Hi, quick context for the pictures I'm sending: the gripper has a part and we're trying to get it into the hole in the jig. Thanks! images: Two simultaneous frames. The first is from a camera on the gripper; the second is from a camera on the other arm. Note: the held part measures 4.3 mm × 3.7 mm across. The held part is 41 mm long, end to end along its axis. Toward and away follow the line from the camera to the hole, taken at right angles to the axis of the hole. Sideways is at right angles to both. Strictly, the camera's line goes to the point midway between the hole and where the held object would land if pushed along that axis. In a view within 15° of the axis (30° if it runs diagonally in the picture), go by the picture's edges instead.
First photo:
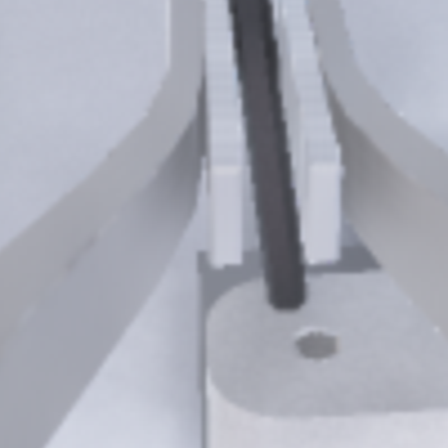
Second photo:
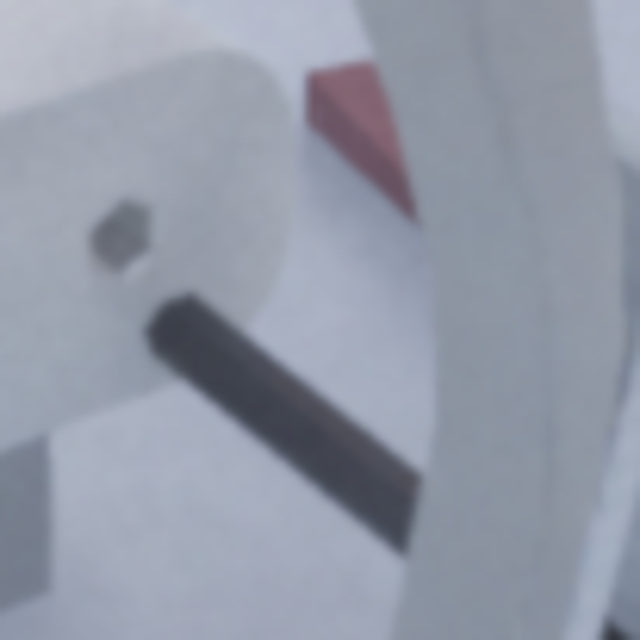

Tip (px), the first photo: (287, 303)
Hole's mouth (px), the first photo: (316, 343)
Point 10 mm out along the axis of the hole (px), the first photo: (319, 273)
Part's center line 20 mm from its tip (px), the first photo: (267, 142)
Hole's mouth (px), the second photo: (125, 241)
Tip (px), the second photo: (168, 320)
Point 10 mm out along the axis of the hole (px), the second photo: (232, 320)
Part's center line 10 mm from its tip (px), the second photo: (287, 416)
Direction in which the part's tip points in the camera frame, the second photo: [-0.56, -0.59, 0.58]
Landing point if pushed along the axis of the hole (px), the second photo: (163, 317)
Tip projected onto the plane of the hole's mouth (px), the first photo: (287, 305)

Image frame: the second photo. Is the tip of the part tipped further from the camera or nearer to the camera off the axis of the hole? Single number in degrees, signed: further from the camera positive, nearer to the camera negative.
-11

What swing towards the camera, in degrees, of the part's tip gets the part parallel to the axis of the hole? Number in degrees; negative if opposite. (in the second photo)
-11

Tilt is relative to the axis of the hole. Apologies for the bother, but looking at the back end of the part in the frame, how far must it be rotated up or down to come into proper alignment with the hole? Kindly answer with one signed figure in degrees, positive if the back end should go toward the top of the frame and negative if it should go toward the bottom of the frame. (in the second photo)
+2°

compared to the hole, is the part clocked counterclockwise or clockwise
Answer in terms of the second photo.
counterclockwise

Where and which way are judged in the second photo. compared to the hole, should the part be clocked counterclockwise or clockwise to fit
clockwise

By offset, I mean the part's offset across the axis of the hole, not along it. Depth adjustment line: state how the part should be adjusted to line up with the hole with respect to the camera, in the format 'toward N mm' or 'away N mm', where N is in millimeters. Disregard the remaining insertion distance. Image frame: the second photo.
toward 6.0 mm

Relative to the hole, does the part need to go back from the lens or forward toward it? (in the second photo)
Forward toward the lens, 6.0 mm.

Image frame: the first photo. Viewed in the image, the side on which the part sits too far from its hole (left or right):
Left

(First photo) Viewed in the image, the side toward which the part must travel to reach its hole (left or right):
Right
